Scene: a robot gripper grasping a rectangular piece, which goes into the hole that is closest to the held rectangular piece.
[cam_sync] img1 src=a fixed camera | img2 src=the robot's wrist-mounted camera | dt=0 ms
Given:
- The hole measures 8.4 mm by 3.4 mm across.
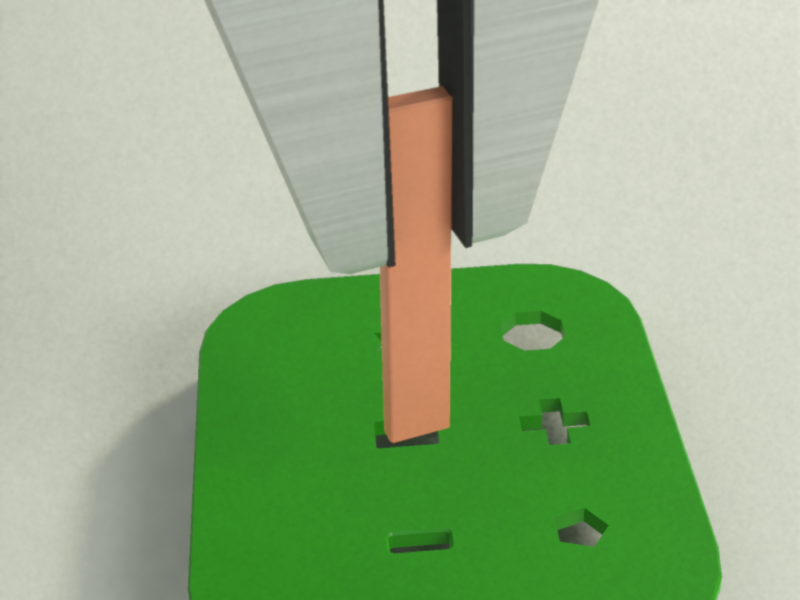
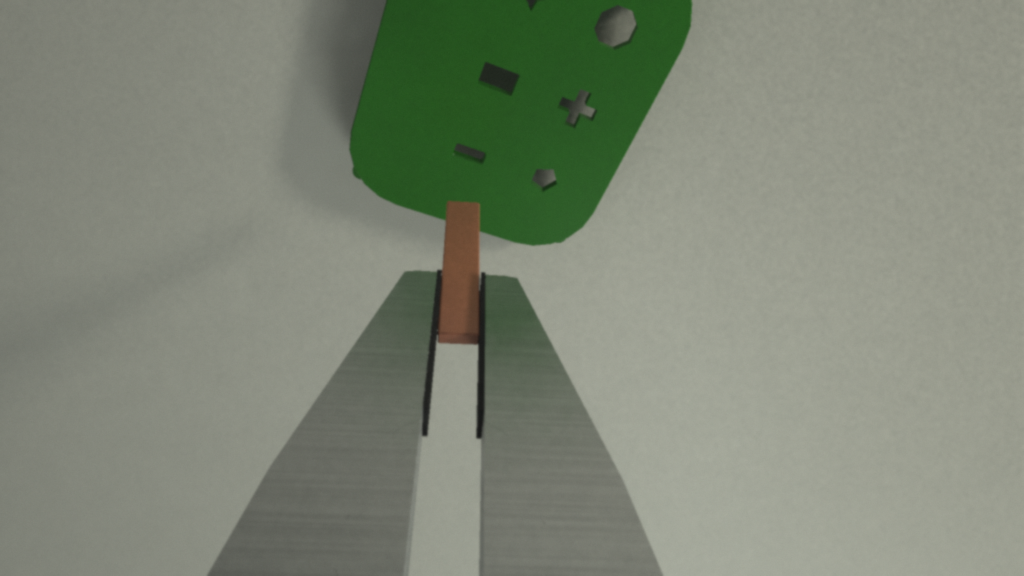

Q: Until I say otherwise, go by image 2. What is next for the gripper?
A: Roll the rectangular piece 16 degrees clockwise, as seen from its rear end. Shift the rectangular piece 0.9 mm right and 3.0 mm towards the camera. Then guide it straight in.
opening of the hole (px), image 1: [419, 540]
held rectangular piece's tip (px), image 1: [416, 429]
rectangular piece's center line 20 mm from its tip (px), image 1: [415, 304]
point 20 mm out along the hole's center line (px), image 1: [415, 431]
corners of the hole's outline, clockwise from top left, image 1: [388, 534], [449, 529], [451, 547], [389, 552]
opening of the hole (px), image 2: [469, 153]
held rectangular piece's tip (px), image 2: [463, 206]
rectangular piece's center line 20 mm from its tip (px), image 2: [461, 253]
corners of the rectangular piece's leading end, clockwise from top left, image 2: [446, 200], [479, 202], [478, 212], [446, 210]
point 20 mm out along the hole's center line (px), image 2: [467, 189]
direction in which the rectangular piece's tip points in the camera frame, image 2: [-0.04, -0.62, 0.78]
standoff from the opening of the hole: 23.1 mm
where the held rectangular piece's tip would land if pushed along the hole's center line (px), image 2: [465, 163]
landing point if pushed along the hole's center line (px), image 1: [421, 557]

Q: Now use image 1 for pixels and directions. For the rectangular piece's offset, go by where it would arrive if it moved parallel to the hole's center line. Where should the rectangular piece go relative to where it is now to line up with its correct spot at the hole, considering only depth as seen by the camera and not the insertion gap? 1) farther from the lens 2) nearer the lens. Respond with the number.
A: 1

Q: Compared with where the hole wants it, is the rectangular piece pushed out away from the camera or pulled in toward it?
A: Pulled in
